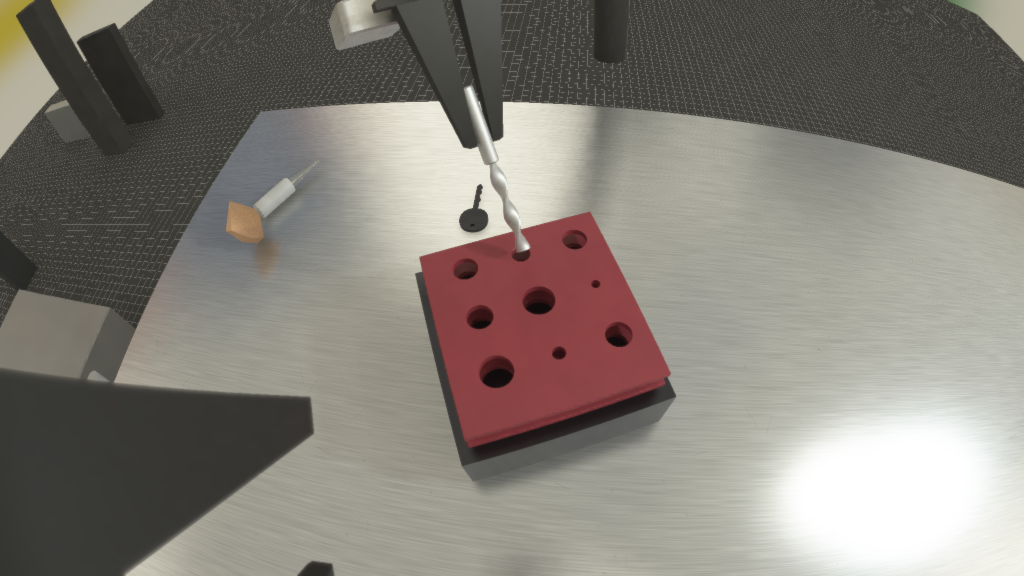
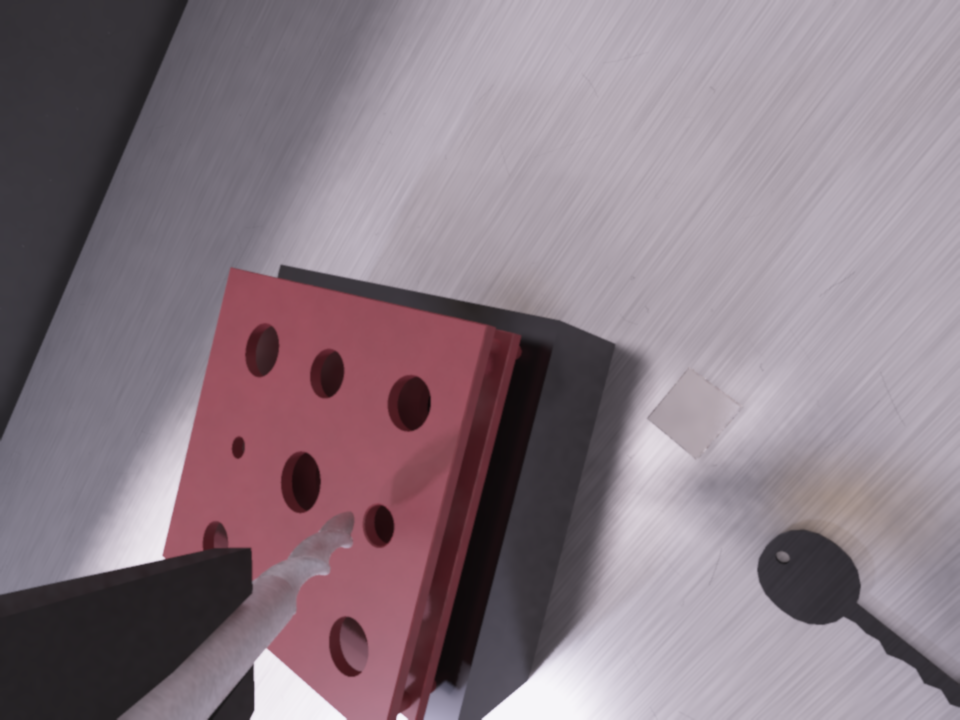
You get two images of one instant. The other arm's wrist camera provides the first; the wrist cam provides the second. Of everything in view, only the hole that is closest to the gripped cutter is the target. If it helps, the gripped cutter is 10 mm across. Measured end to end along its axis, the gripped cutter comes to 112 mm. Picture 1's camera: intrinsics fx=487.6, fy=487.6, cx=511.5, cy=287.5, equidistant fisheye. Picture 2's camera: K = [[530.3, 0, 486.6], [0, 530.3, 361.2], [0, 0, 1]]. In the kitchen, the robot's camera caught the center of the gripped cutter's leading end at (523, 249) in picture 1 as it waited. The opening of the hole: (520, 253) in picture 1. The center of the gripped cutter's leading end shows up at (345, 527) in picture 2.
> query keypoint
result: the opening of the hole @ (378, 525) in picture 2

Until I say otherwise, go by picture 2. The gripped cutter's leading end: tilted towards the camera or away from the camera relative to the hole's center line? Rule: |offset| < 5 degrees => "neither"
away

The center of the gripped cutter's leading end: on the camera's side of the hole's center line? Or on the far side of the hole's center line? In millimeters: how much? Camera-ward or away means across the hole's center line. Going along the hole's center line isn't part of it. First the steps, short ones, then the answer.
Picture 2: leading end at (345, 527), hole at (378, 525)
Picture 1: leading end at (523, 249), hole at (520, 253)
Let g be the gap along the axis, d the offset away from picture 2's camera, and s the offset downward in picture 2
s ≈ -1.3 mm
In picture 2 it looks 9.4 mm out along the axis: 0.7 g + 0.71 d = 9.4
In picture 1 it looks 2.5 mm out along the axis: 0.6 g - 0.57 d + 0.56 s = 2.5
Solving: g = 9.3 mm, d = 4.1 mm
Final answer: far side, 4.1 mm

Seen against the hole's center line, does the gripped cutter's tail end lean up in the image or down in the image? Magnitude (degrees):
down, 10 degrees
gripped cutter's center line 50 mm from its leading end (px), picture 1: (498, 179)
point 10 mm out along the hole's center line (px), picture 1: (520, 244)
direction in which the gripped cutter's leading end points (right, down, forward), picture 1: [0.32, 0.85, 0.41]
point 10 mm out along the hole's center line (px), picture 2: (354, 530)
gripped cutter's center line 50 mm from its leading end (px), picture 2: (291, 581)
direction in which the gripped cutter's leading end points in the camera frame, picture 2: [-0.04, 0.09, 0.99]
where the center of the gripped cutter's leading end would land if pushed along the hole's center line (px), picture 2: (368, 523)
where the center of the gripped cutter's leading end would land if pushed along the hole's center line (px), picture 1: (523, 258)

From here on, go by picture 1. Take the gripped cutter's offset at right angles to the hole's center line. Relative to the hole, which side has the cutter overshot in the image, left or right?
Right

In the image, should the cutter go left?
Yes
